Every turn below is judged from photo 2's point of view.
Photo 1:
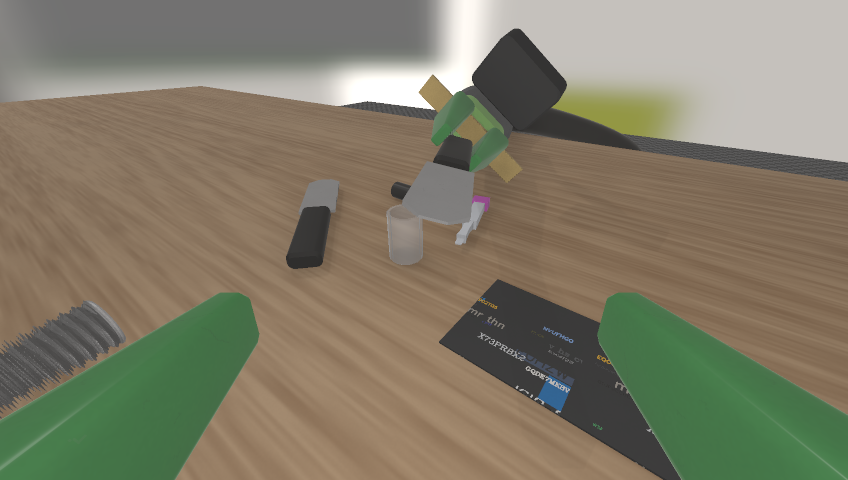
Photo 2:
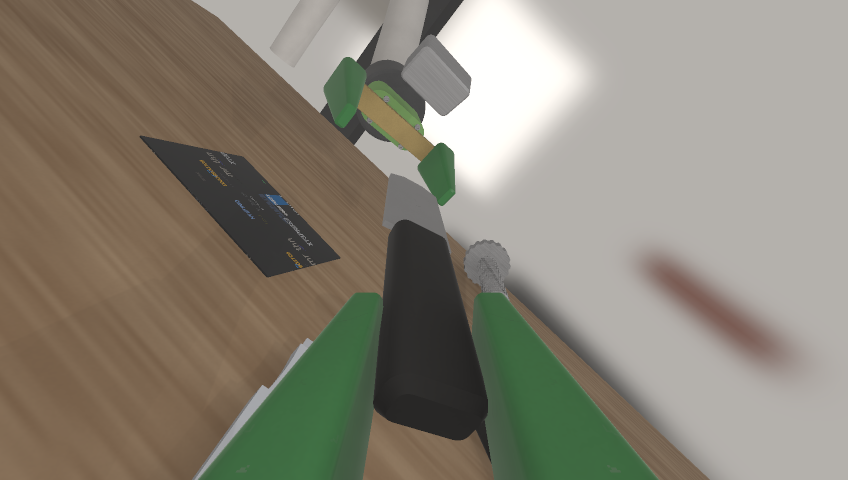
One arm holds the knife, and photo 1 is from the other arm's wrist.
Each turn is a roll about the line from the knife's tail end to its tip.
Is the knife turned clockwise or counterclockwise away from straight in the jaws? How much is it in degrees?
Clockwise, 30°
